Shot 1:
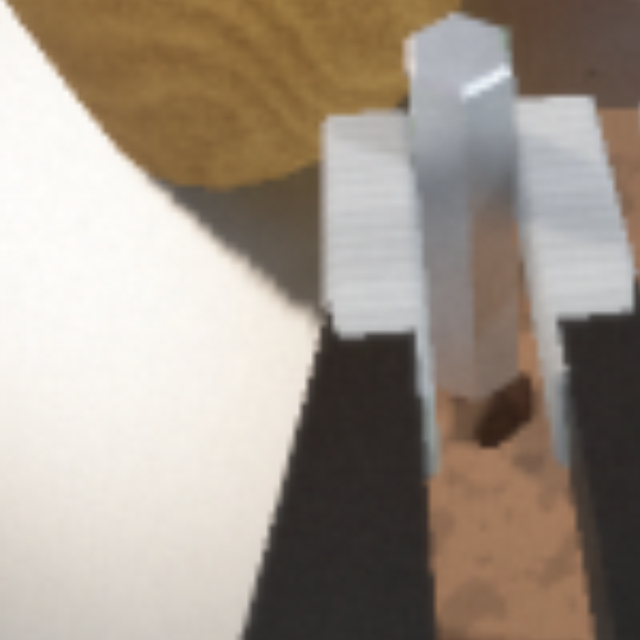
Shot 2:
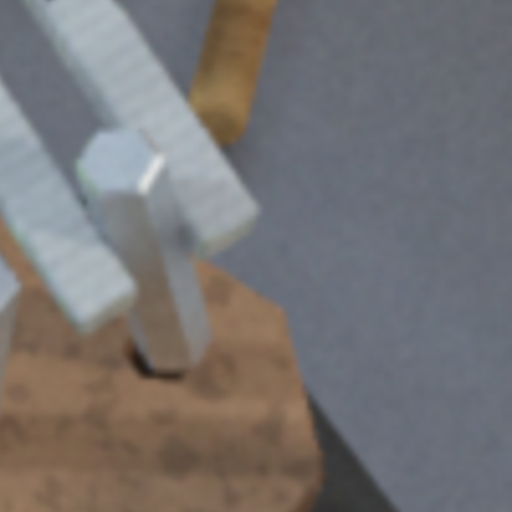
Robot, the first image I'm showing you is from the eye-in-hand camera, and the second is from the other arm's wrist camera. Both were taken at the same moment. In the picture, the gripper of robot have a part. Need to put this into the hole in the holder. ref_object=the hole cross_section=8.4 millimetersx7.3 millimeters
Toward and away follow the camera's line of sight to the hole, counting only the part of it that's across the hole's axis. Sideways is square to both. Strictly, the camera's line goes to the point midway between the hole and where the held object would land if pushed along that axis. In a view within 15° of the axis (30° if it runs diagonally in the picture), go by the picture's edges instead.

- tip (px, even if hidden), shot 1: [472, 364]
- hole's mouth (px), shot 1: [492, 407]
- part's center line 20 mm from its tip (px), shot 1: [466, 211]
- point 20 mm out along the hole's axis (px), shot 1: [397, 274]
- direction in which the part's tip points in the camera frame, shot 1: [0.10, 0.77, 0.63]
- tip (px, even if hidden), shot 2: [174, 342]
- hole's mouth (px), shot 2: [159, 352]
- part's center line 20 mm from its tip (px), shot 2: [146, 252]
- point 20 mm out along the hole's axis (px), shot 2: [192, 237]
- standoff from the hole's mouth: 4 mm
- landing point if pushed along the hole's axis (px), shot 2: [168, 364]
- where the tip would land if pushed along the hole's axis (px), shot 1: [490, 389]
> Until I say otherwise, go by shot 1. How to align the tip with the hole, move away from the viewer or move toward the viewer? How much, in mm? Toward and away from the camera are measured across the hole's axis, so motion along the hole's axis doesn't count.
2 mm toward
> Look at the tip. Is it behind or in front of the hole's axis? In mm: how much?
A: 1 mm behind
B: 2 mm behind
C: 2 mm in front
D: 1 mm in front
B
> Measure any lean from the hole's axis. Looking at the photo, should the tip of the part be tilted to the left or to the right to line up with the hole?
To the right.
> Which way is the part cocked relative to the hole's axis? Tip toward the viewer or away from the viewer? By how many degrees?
9 degrees away
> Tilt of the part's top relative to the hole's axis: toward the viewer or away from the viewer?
toward
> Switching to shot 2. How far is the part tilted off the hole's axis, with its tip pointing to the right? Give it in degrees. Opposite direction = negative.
15
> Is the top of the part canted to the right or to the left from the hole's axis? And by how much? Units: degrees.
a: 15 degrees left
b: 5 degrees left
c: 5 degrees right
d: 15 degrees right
a
